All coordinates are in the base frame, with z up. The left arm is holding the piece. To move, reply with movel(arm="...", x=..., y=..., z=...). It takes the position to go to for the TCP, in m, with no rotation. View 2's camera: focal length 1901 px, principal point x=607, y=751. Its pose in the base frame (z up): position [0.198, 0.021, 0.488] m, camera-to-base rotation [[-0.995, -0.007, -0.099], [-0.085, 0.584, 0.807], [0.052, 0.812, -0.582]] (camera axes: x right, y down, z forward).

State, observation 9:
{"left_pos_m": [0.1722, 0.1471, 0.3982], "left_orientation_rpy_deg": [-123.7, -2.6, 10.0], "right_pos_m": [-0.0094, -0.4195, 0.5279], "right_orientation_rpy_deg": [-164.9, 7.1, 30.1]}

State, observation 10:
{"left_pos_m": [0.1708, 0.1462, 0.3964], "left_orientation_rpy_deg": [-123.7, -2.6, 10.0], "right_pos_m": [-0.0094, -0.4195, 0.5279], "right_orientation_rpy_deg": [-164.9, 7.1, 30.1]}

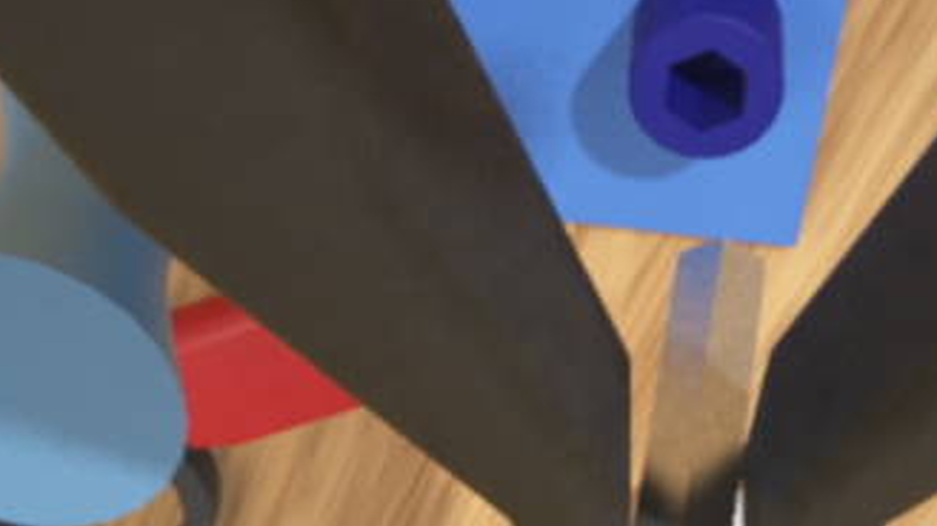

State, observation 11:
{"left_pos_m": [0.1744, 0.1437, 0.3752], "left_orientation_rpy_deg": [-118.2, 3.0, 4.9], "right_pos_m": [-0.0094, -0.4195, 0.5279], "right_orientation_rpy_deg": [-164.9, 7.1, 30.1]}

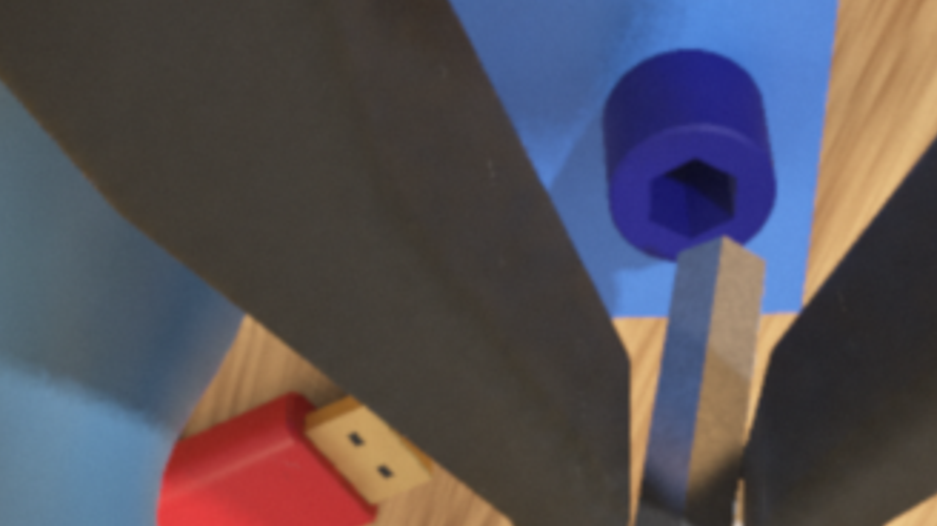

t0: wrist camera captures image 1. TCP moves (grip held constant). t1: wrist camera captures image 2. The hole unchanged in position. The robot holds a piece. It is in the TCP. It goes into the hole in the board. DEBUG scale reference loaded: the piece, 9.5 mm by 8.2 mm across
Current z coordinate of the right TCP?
0.5279 m

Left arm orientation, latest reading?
[-118.2, 3.0, 4.9]

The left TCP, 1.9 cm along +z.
movel(arm="left", x=0.1744, y=0.1437, z=0.3942)

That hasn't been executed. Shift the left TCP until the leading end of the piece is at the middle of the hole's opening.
movel(arm="left", x=0.1761, y=0.1443, z=0.3638)
